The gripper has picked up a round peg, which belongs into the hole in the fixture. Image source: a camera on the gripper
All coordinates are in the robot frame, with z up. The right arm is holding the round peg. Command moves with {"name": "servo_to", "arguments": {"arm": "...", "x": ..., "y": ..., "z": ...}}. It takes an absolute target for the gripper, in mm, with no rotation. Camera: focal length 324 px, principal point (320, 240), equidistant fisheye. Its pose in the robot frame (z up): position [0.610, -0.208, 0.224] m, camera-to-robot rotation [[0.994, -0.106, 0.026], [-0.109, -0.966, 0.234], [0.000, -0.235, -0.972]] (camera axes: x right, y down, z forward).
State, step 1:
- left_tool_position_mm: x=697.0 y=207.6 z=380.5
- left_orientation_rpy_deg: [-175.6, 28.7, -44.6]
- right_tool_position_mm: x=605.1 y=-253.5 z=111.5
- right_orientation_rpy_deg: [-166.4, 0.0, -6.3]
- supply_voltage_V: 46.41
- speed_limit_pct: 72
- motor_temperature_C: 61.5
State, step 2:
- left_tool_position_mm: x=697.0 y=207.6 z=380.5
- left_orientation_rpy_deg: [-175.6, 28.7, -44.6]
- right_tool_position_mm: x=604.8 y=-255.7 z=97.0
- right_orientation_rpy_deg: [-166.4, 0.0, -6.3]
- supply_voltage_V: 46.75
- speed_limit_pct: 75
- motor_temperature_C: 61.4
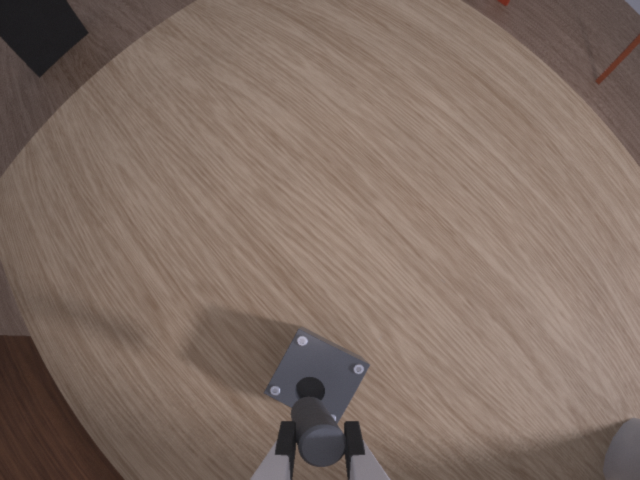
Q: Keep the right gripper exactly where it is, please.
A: {"name": "servo_to", "arguments": {"arm": "right", "x": 604.8, "y": -255.7, "z": 97.0}}
